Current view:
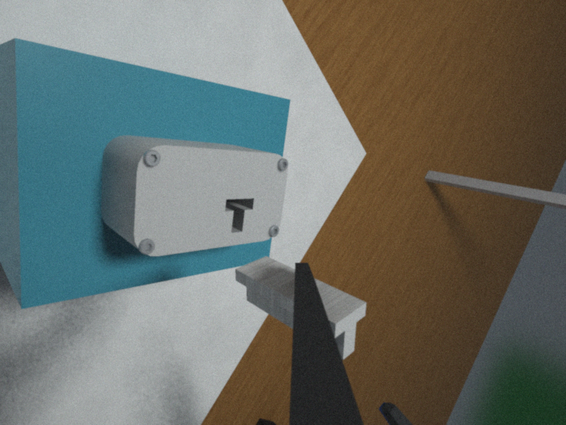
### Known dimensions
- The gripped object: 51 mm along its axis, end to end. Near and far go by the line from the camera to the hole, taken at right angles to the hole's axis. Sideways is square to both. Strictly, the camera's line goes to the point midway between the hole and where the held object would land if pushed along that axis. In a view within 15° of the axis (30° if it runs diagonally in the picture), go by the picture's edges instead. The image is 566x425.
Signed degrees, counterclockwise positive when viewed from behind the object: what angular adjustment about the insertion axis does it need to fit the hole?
-10
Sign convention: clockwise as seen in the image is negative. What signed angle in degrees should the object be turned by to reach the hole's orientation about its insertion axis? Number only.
-10
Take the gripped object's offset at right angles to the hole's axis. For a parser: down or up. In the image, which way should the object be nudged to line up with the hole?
up
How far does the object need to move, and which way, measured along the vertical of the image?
23.9 mm toward the top
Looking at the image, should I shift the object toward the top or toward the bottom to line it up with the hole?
Shift it toward the top of the image.
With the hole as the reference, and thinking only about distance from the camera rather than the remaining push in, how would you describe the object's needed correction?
Further from the camera
